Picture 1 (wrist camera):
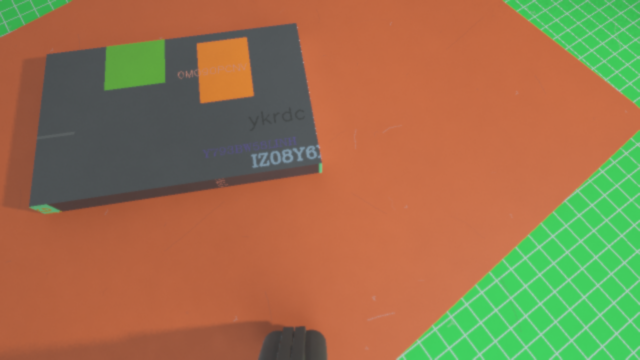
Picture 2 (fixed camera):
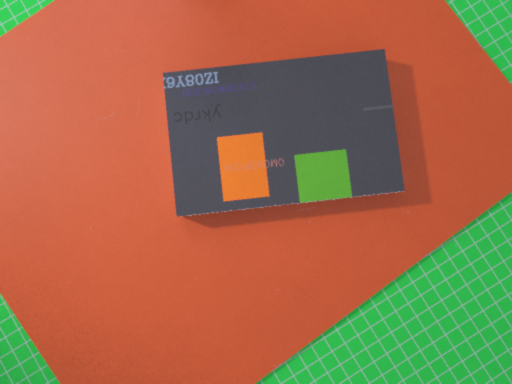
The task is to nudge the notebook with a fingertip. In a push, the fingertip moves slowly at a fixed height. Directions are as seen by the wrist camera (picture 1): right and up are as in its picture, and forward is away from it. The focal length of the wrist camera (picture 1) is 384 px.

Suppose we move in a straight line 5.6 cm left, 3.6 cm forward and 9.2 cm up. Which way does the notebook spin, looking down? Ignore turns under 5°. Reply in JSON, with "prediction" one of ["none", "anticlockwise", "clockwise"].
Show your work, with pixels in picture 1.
The push goes from (294, 344) to (192, 138).
In picture 1, it goes mostly up.
The center of mass is at (180, 111).
The push's line passes through the center of mass.
Pushing up, through the center of mass, slides it with almost no turn.
Answer: {"prediction": "none"}

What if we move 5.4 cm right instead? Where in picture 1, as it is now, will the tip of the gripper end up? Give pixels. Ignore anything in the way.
(421, 344)
